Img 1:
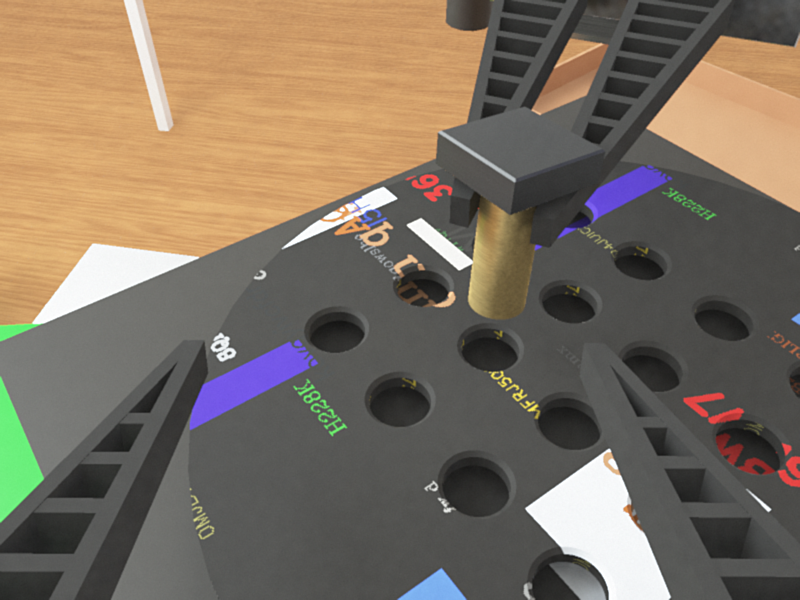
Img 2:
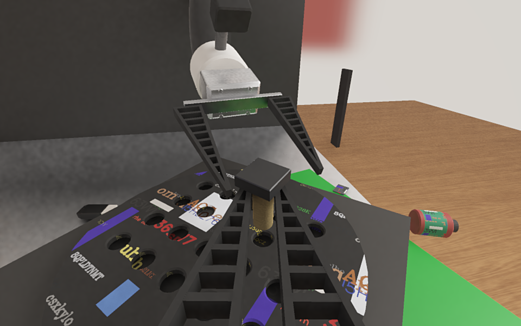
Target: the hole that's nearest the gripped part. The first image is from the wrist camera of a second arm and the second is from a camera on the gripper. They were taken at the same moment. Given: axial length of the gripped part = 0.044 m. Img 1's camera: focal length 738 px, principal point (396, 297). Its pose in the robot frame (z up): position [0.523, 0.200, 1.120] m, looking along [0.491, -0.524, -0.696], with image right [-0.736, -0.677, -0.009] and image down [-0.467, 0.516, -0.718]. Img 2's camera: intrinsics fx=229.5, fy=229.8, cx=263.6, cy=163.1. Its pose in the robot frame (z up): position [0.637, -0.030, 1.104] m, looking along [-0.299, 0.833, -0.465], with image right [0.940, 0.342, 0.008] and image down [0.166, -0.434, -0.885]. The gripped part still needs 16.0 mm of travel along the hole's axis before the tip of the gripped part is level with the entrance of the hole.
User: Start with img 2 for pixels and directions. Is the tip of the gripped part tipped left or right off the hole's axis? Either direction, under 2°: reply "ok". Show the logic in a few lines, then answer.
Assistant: Tip at (263, 222)
30 mm back along its center line: (263, 189)
If it were straight, that would be at (263, 187)
The difference has a component of 0.0 px left
At about 1.55 px/mm, that's 0.0 / 1.55 = 0.0 mm
Its back end leans asin(0.0 / 30) = 0° that way
=> ok
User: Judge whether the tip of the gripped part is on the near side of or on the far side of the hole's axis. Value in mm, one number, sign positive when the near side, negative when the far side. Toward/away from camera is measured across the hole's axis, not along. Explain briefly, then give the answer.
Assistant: Img 2: tip at (263, 222), hole at (262, 238)
Img 1: tip at (496, 301), hole at (490, 346)
Let g be the gap along the axis, d the offset away from img 2's camera, and s the offset to the right in img 2
s ≈ 0.0 mm
In img 2 it looks 10.6 mm out along the axis: 0.7 g + 0.72 d = 10.6
In img 1 it looks 11.4 mm out along the axis: 0.67 g - 0.72 d + 0.16 s = 11.4
Solving: g = 16.1 mm, d = -0.9 mm
=> 0.9
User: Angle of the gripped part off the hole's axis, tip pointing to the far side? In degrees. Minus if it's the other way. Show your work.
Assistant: Tip at (263, 222)
30 mm back along its center line: (263, 189)
If it were straight, that would be at (263, 187)
The difference has a component of 2.7 px to the near side
At about 0.87 px/mm, that's 2.7 / 0.87 = 3.1 mm
Its back end leans asin(3.1 / 30) = 6° that way, so its tip points to the far side
=> 6
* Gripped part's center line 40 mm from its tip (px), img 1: (518, 156)
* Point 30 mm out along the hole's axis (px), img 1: (500, 261)
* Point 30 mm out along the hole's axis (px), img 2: (263, 205)
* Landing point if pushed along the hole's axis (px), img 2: (262, 238)
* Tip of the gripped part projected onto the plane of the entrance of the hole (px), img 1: (491, 344)
